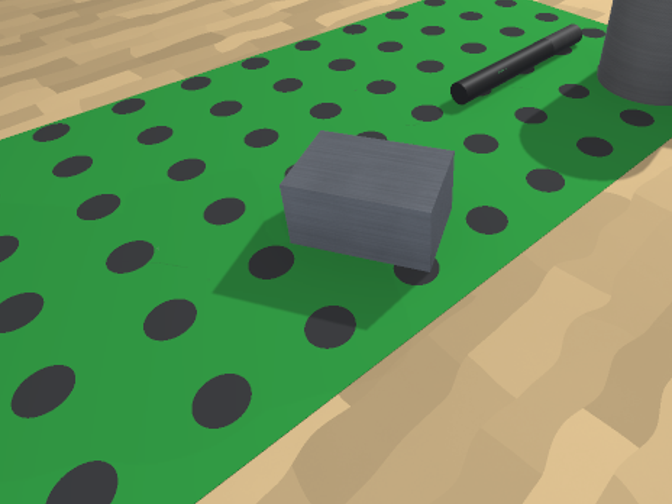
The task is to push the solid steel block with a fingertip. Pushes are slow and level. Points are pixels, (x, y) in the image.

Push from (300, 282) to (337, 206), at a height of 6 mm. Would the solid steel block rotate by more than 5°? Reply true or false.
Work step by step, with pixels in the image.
In the image, it goes mostly up.
The center of mass is at (372, 197). Projected to the push's height, it's at (373, 215).
The push's line passes left of the center of mass.
Pushing up, left of the center of mass, turns it clockwise.
Answer: true
